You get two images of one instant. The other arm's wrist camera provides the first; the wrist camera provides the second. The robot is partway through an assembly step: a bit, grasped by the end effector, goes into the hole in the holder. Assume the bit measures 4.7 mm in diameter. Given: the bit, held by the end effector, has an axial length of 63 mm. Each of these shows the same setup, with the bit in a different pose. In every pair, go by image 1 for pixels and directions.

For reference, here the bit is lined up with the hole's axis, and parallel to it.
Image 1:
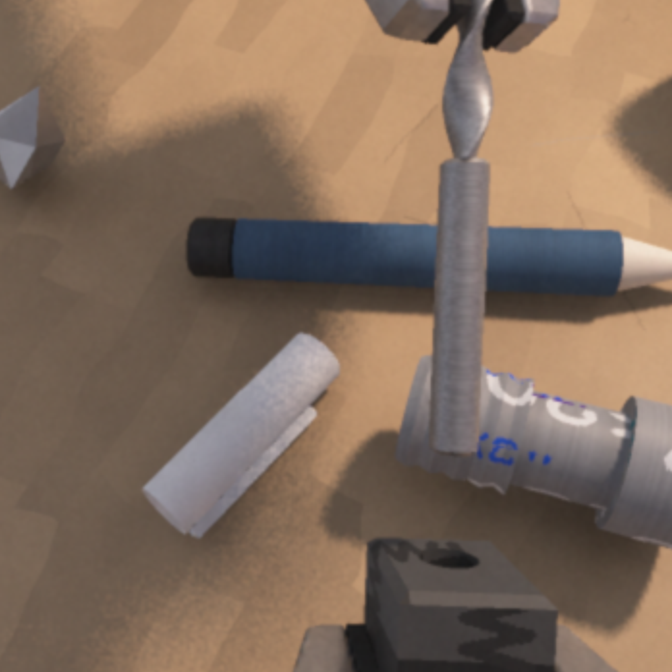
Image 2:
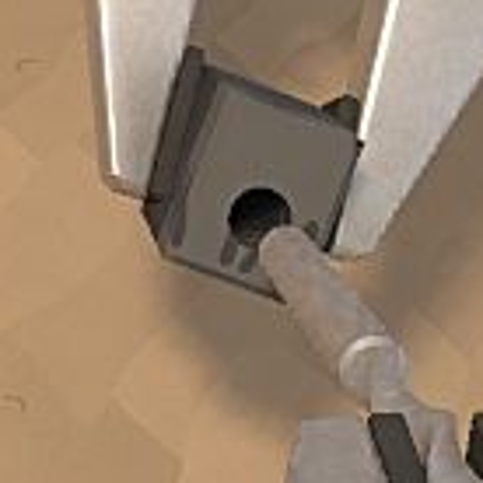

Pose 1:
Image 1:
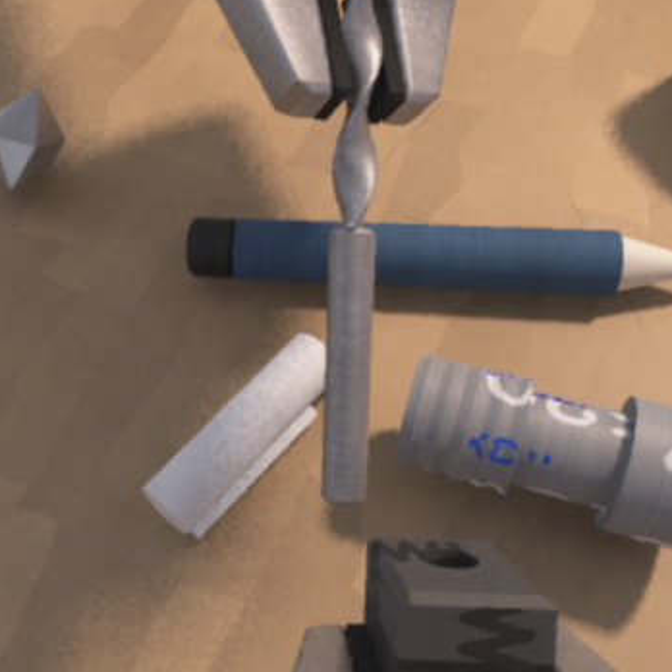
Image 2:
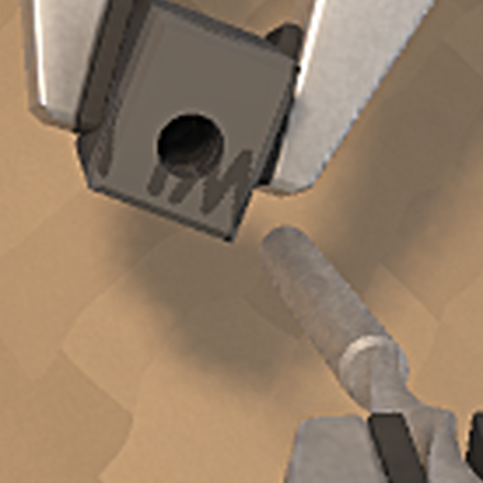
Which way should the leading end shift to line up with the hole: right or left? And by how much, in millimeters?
10.7 mm right

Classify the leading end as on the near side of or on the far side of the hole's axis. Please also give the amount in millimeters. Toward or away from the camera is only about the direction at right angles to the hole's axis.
2.6 mm to the far side

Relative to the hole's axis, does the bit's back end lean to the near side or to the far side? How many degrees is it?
1° to the near side
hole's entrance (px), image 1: [448, 558]
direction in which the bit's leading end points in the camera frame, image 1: [-0.02, 1.00, 0.08]

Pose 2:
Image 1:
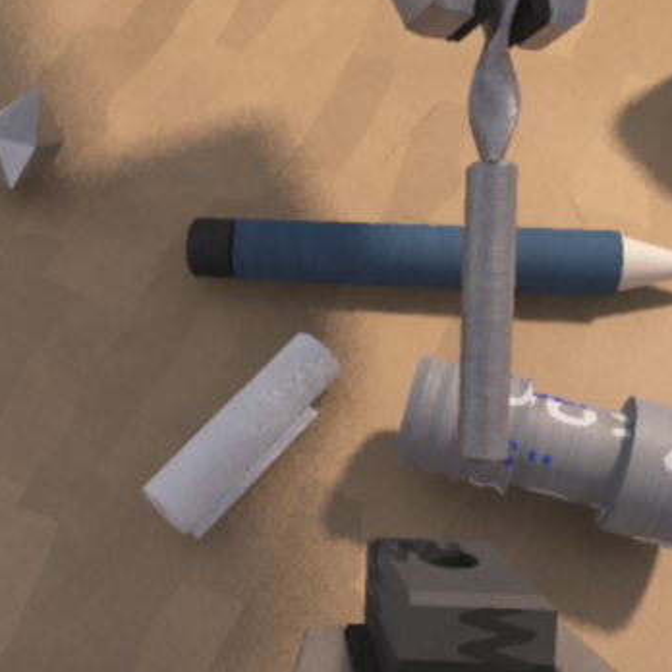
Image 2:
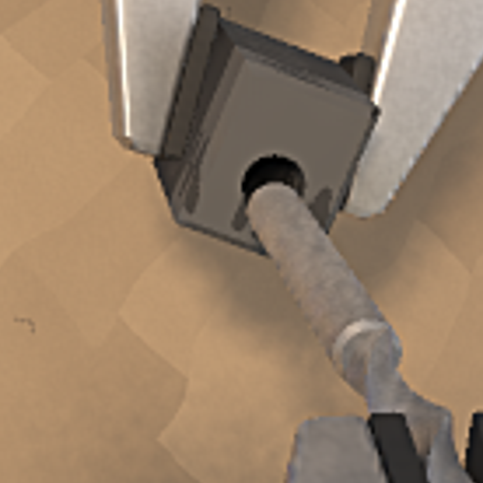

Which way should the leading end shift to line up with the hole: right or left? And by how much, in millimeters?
2.7 mm left

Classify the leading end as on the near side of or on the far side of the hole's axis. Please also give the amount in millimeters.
0.0 mm

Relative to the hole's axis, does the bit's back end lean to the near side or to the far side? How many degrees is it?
1° to the near side
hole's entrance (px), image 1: [448, 558]
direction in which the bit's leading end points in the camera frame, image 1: [0.00, 1.00, 0.09]
